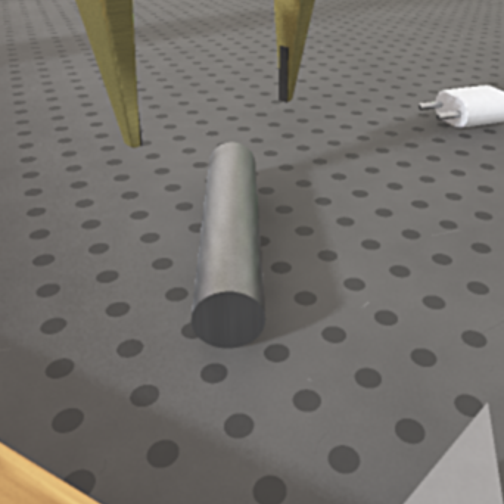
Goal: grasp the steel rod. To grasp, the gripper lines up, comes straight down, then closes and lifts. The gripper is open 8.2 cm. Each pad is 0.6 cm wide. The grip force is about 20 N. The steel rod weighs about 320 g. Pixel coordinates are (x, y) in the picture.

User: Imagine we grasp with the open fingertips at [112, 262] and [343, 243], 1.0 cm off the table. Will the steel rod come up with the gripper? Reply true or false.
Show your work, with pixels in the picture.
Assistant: Way in: clear.
The fingers overlap it by 1.2 cm from their tips.
Width at the pads: 2.1 cm
Once gripped, the pads press on it about 5° from head-on.
Weight: about 320 g
Center of mass: [230, 224], 1.8 cm horizontally from the middle of where it's gripped
The pads can hold that.
Answer: true
